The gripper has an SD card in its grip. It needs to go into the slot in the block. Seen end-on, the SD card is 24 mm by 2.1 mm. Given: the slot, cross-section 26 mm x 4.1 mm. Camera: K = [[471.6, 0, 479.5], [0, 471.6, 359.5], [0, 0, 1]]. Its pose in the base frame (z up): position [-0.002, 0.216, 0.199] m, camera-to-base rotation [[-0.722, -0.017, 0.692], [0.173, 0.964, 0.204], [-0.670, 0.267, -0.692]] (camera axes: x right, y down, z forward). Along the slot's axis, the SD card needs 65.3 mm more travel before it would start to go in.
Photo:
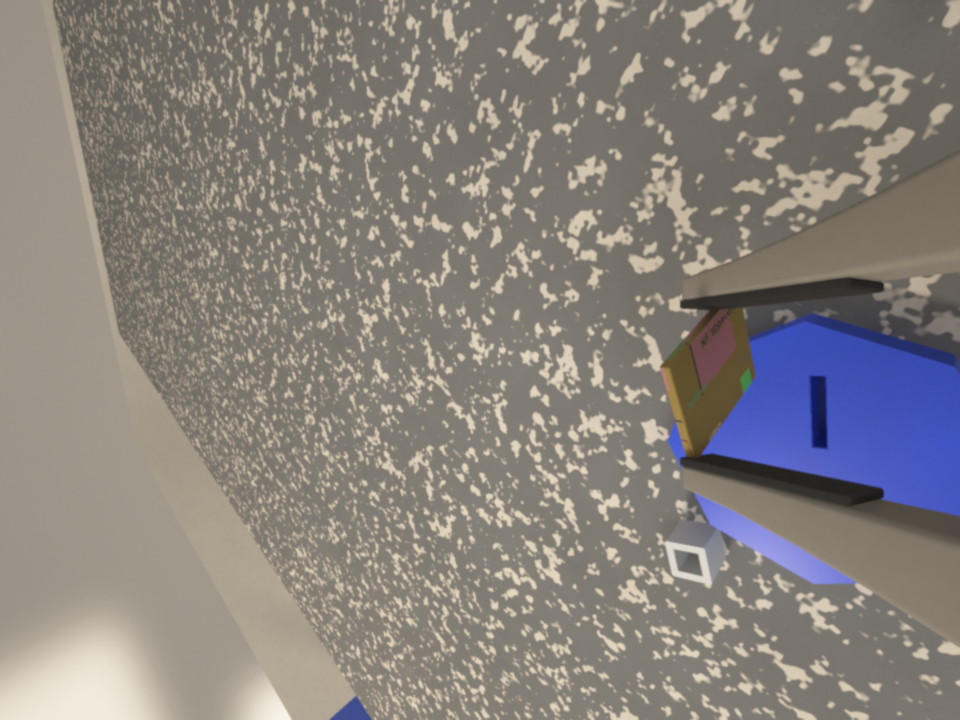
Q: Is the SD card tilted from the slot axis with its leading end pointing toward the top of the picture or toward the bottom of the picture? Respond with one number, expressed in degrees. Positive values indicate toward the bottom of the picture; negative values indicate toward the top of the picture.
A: -19.9
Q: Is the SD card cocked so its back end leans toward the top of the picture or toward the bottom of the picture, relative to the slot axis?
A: Down
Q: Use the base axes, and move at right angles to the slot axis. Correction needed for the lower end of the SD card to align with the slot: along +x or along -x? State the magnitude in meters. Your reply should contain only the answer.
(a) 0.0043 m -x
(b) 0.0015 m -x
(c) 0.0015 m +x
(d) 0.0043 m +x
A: a
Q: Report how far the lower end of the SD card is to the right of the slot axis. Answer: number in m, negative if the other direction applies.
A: -0.0143
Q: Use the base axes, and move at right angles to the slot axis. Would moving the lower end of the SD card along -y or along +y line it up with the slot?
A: +y
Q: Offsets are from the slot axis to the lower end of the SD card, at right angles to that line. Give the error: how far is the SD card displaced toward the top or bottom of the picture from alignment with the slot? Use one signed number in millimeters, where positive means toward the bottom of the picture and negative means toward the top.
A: -41.0 mm
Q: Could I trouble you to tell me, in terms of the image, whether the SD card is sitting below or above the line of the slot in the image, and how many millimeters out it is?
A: Above, 41.0 mm
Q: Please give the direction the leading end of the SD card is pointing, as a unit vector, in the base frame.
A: [-0.15, -0.31, -0.94]
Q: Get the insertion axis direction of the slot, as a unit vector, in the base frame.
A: [0.00, 0.00, -1.00]
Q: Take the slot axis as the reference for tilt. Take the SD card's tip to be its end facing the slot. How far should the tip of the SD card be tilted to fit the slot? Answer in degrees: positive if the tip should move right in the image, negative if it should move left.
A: -4.0°
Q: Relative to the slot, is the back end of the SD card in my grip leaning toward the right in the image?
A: No
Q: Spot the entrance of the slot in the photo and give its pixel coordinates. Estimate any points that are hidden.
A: (818, 412)
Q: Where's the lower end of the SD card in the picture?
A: (743, 333)
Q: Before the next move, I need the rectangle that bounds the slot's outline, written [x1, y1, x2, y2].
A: [810, 376, 827, 448]
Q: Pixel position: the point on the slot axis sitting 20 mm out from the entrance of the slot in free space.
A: (807, 434)
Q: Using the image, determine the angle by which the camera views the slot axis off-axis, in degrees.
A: 22.3
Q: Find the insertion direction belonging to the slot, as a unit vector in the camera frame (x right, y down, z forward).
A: [0.67, -0.27, 0.69]
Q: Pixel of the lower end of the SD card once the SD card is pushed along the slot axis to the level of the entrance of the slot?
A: (799, 288)
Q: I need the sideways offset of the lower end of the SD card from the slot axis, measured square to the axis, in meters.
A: 0.0435
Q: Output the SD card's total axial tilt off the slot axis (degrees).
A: 20.3
